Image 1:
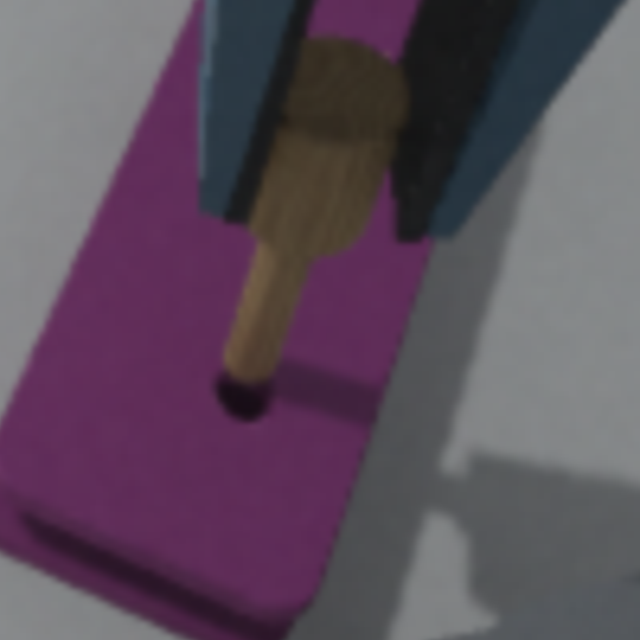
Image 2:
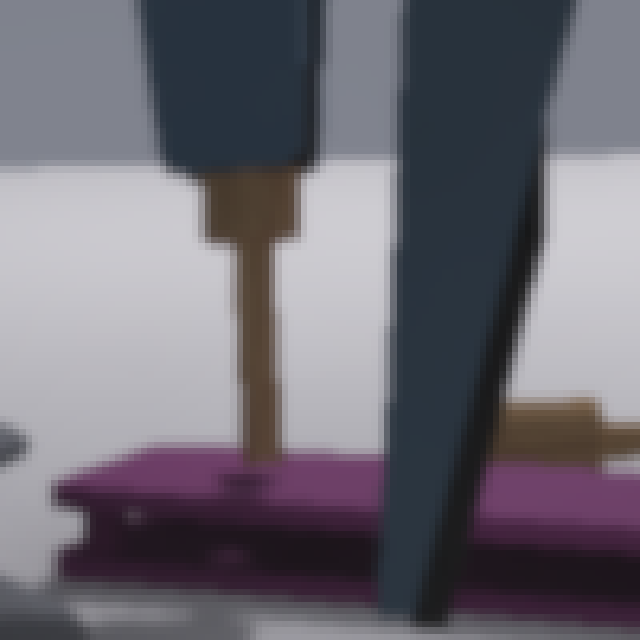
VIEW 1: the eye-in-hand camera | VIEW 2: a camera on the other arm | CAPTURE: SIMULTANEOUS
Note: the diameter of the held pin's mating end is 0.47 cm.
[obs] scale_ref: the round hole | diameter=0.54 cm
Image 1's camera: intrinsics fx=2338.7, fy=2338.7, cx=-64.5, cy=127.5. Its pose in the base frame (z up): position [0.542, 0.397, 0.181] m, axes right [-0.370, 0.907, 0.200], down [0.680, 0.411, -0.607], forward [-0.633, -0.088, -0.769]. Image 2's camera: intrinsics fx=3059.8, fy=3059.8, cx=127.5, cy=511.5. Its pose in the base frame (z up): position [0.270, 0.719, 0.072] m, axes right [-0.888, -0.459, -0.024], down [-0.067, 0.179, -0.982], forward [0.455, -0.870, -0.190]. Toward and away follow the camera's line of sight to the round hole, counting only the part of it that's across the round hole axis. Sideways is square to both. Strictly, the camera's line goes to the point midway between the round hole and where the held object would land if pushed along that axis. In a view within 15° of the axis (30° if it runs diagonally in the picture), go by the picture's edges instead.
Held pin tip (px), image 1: [250, 359]
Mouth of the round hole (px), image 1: [246, 393]
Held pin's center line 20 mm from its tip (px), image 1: [290, 236]
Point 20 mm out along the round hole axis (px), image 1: [319, 268]
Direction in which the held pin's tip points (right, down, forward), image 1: [-0.06, 0.59, 0.81]
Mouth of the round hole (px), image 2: [239, 477]
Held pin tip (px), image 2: [263, 464]
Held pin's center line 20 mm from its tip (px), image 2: [254, 285]
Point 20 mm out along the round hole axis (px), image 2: [236, 300]
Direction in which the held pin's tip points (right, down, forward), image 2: [0.05, 1.00, 0.04]
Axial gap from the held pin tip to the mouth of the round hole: 1.5 mm
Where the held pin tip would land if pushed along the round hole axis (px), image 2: [263, 477]
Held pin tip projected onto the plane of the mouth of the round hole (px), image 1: [245, 368]

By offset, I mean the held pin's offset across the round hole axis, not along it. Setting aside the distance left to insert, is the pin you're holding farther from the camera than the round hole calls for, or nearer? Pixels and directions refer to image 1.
Farther

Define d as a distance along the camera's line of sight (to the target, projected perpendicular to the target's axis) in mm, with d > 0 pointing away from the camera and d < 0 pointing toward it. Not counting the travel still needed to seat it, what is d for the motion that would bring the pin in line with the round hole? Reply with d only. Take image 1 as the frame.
-2.4

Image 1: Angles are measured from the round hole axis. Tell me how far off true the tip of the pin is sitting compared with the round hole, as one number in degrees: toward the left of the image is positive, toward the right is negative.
-6°

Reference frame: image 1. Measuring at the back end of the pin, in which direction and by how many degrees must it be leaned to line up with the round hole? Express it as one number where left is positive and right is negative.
-6°

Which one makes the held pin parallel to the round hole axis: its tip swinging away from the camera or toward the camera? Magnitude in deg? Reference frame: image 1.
6° toward

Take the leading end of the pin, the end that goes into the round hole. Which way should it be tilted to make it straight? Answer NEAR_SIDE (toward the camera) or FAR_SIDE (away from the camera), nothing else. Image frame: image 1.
NEAR_SIDE

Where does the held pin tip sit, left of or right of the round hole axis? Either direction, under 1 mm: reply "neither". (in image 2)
Right

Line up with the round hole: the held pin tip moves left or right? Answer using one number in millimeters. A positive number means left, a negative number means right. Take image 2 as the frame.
+2.7

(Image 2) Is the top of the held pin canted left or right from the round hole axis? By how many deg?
2° left
